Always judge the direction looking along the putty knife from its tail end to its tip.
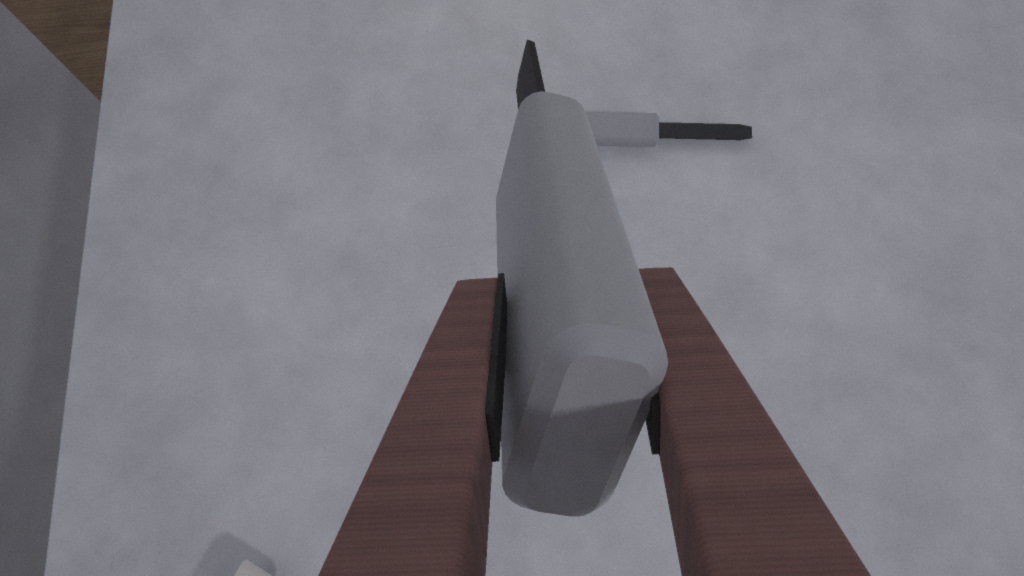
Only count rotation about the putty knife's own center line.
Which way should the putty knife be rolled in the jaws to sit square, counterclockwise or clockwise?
counterclockwise
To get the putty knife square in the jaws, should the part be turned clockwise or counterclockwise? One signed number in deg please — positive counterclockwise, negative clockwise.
+19
